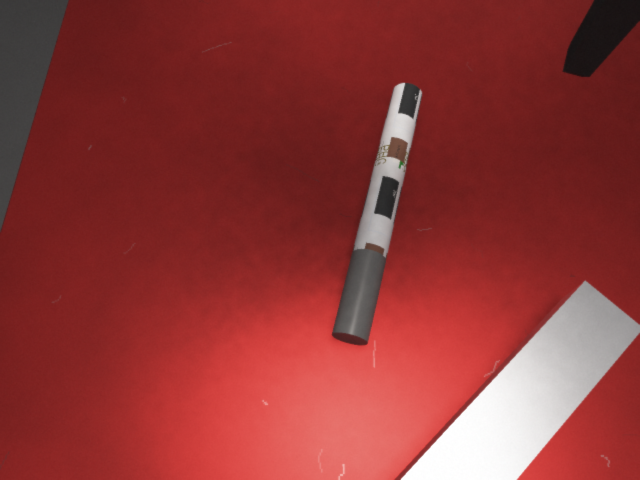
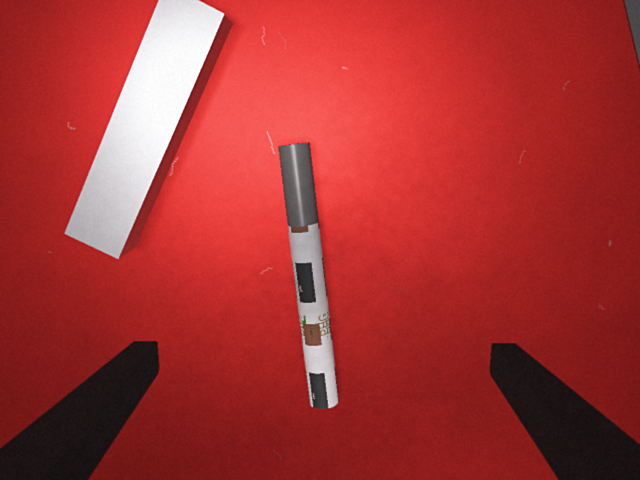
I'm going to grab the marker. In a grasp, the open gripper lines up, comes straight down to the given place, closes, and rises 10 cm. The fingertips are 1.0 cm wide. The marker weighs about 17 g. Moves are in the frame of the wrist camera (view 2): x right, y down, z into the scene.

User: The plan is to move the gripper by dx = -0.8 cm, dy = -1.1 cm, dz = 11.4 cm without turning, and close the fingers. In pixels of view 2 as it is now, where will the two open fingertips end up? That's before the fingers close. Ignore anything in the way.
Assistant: (213, 284) and (401, 285)

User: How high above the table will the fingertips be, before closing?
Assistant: 1.4 cm

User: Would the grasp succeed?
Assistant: No

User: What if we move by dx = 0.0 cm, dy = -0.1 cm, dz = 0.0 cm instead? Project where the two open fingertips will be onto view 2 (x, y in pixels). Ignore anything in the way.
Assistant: (158, 351) and (490, 353)

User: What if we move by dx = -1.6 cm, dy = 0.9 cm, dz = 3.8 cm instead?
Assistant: (148, 358) and (413, 359)

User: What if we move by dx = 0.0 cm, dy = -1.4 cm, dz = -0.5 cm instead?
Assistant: (152, 310) and (496, 312)

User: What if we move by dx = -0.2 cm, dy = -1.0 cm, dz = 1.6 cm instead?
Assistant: (167, 313) and (466, 314)
